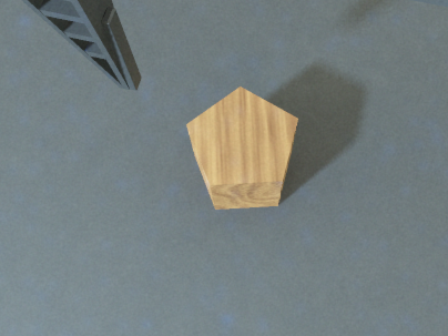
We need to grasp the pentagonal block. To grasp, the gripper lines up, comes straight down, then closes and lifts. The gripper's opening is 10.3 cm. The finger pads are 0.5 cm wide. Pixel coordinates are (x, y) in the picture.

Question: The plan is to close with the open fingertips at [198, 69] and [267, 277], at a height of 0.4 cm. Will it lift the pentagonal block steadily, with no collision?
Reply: Yes.
